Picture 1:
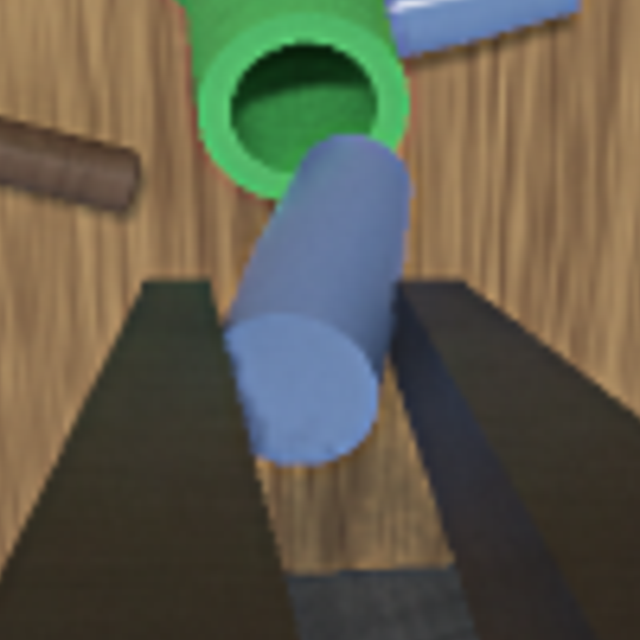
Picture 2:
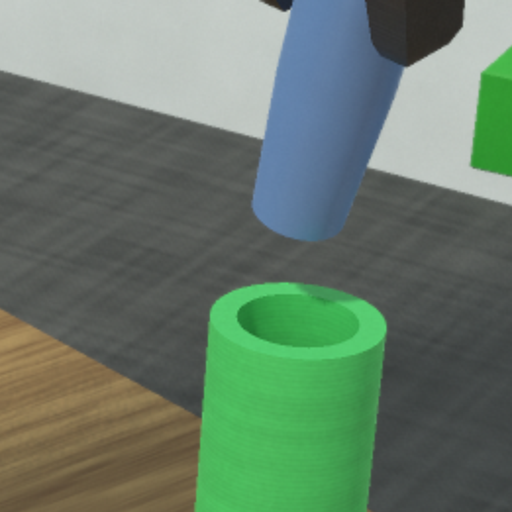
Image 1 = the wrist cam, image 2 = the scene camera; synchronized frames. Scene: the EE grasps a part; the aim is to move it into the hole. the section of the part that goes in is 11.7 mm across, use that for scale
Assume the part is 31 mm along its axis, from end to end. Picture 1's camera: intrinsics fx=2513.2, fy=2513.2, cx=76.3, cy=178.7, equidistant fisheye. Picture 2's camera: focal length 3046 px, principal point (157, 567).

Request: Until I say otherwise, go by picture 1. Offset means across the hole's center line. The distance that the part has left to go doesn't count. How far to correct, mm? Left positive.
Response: 3 mm
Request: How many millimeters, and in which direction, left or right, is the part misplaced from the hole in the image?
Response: 3 mm, right
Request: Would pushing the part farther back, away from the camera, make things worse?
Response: Yes
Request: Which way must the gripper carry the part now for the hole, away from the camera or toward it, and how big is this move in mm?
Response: Toward the camera, 2 mm.
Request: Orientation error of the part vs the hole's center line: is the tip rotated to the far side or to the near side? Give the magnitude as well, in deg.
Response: 4° to the far side
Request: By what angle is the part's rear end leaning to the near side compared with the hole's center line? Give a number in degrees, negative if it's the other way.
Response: 4
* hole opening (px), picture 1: (303, 109)
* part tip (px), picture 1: (353, 186)
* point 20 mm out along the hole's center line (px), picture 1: (325, 228)
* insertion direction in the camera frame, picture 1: [-0.01, -0.48, 0.88]
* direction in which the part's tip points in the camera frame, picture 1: [0.24, -0.46, 0.86]
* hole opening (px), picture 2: (298, 320)
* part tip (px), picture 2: (298, 212)
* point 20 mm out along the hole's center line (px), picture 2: (315, 133)
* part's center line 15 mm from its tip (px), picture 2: (334, 86)
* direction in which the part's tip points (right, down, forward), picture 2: [-0.20, 0.73, 0.65]
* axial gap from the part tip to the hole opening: 10 mm
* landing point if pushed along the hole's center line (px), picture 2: (289, 304)
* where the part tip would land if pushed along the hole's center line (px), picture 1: (341, 128)
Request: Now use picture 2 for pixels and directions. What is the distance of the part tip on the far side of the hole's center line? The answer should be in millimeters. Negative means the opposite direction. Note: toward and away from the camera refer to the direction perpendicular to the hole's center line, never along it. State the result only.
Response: 4
